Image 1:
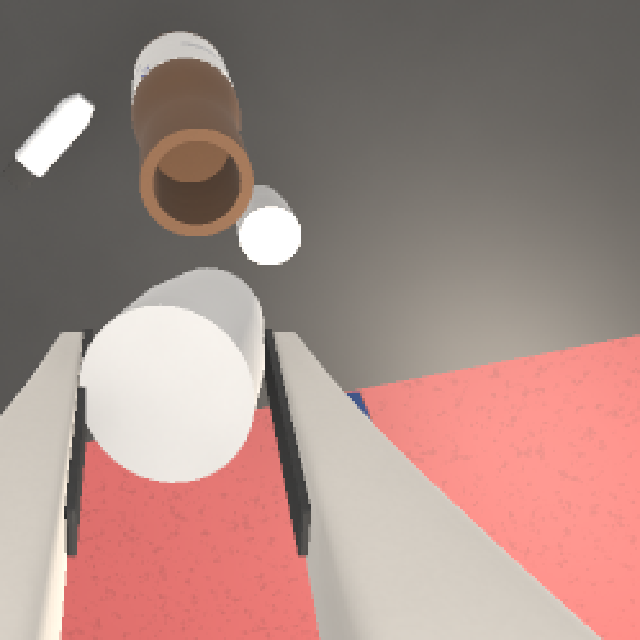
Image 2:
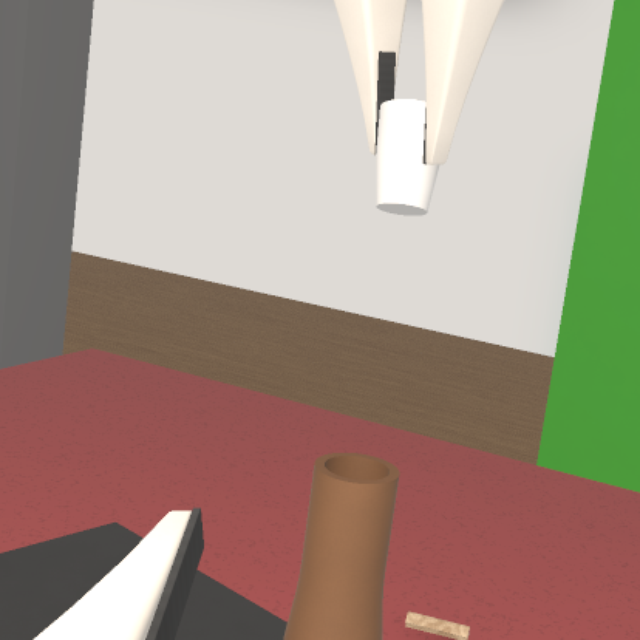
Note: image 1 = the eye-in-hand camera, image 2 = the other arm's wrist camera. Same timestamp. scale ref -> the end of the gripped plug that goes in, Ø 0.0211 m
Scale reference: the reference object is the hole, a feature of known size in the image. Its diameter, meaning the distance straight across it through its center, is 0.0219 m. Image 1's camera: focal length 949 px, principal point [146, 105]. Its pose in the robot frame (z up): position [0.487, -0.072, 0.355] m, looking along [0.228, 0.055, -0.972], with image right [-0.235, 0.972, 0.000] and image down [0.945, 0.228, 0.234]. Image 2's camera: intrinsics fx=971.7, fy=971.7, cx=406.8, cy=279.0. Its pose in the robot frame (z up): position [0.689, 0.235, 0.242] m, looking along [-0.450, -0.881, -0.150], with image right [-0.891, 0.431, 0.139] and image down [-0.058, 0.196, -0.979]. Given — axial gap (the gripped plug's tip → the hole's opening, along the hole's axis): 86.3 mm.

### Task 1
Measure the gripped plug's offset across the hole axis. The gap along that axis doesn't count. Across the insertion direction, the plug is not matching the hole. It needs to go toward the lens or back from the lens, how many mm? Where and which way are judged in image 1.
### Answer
Back from the lens, 6.0 mm.
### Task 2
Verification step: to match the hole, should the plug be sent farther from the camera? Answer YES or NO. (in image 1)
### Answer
YES
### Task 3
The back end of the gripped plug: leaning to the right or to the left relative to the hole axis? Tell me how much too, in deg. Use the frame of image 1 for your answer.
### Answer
12° left
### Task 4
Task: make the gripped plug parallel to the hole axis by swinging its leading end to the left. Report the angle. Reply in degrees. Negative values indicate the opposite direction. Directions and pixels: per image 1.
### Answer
12
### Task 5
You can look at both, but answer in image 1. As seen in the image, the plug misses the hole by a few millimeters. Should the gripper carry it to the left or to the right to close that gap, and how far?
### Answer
To the right, 1.5 mm
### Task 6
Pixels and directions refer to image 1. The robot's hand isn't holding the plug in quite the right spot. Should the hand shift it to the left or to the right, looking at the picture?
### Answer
It should shift it to the right.
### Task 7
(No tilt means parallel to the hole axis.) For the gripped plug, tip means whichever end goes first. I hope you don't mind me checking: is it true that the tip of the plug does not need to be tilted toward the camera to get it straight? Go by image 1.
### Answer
No
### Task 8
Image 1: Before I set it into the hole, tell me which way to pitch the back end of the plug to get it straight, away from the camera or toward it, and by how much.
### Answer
Away from the camera by 12°
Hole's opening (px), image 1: [196, 183]
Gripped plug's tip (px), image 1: [210, 320]
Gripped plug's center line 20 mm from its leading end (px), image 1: [185, 360]
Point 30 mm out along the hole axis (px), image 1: [203, 226]
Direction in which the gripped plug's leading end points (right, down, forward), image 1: [0.23, -0.06, 0.97]
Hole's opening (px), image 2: [357, 467]
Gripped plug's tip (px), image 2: [401, 209]
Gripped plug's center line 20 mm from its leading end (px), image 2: [409, 150]
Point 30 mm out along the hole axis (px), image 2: [369, 380]
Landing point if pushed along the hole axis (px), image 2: [366, 463]
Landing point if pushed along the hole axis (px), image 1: [187, 161]
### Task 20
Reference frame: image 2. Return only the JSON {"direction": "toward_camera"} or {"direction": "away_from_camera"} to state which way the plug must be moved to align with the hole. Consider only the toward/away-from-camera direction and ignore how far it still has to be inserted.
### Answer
{"direction": "toward_camera"}
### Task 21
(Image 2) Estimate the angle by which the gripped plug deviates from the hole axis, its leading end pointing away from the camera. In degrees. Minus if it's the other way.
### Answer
-17
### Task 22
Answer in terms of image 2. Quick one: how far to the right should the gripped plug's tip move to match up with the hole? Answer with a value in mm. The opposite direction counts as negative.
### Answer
-2.9
